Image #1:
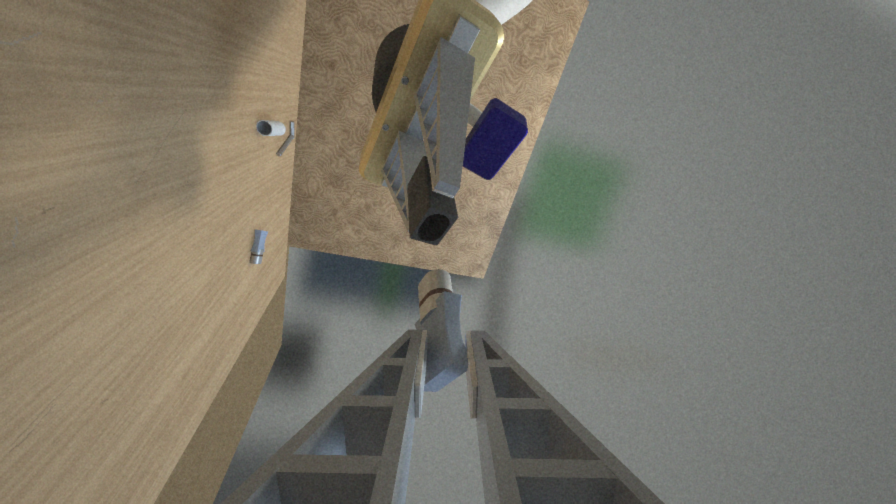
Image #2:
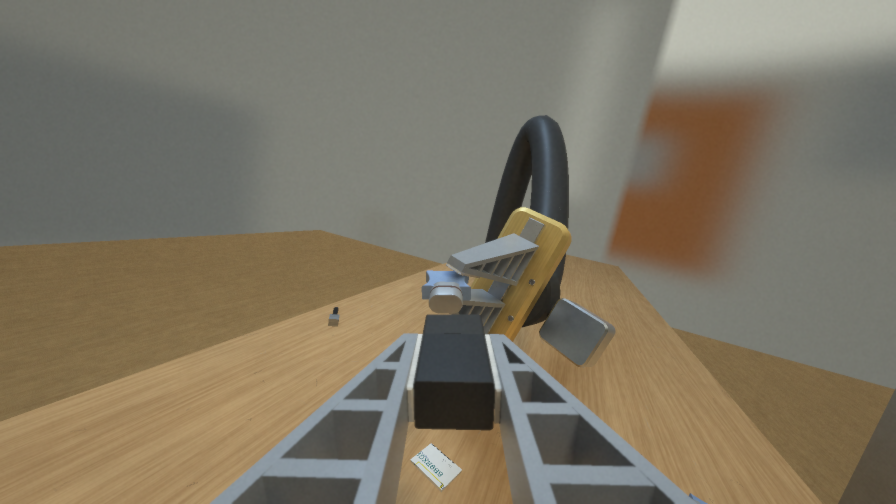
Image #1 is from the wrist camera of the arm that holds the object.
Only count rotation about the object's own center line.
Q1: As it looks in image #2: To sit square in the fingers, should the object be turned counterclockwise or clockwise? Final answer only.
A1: Clockwise

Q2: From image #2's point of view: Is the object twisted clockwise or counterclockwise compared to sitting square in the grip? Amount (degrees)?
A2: Counterclockwise, 28°
